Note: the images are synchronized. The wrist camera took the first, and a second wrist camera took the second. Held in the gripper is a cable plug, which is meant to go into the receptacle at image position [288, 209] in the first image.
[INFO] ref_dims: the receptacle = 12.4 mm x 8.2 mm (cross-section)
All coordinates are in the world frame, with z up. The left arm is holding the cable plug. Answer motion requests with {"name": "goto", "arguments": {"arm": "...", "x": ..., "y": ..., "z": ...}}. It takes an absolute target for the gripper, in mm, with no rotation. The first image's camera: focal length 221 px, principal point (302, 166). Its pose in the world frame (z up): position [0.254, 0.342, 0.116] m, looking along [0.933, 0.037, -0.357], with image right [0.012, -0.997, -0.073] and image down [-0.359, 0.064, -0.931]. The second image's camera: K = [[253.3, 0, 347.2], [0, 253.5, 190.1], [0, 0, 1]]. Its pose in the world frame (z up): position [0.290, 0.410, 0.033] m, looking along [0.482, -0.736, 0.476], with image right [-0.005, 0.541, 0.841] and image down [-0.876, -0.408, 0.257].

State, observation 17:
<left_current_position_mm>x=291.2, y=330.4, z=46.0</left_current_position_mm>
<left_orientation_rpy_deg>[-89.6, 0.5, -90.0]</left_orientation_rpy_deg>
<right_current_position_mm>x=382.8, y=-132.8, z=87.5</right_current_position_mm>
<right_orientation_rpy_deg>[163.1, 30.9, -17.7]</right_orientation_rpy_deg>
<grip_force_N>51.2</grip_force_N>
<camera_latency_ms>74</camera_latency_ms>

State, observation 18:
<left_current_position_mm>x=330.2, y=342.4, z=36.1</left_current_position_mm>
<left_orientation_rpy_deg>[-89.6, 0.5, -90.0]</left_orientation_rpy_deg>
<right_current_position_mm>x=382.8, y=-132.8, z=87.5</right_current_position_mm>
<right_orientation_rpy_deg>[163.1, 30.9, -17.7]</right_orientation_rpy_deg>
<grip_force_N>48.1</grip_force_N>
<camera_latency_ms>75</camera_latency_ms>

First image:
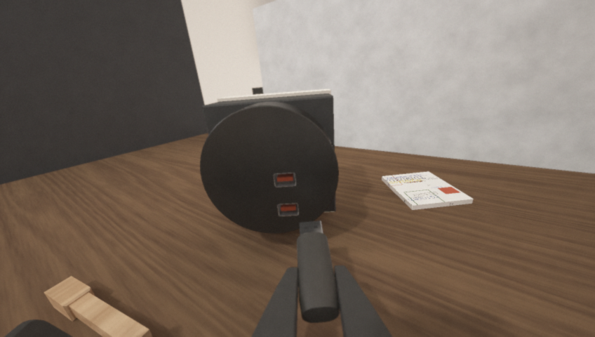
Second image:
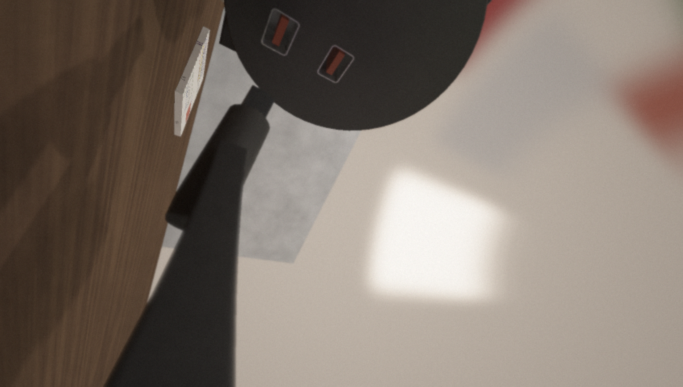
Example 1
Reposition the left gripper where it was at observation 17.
{"name": "goto", "arguments": {"arm": "left", "x": 291.2, "y": 330.4, "z": 46.0}}
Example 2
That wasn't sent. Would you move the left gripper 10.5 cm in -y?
{"name": "goto", "arguments": {"arm": "left", "x": 330.2, "y": 237.4, "z": 36.1}}
